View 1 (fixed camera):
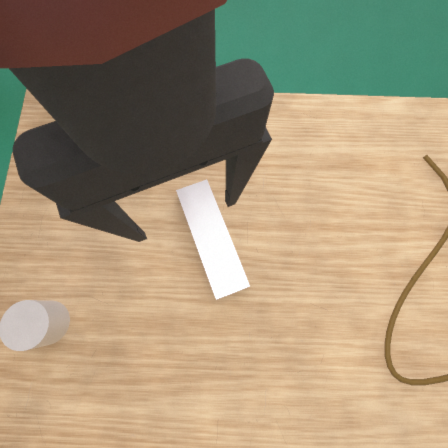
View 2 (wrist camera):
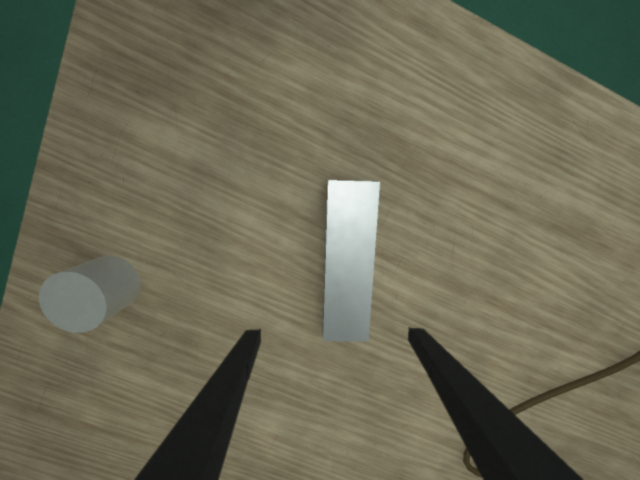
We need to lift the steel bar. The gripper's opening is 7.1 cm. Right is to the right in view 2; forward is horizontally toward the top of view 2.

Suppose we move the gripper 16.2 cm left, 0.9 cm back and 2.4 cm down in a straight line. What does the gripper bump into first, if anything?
Nothing
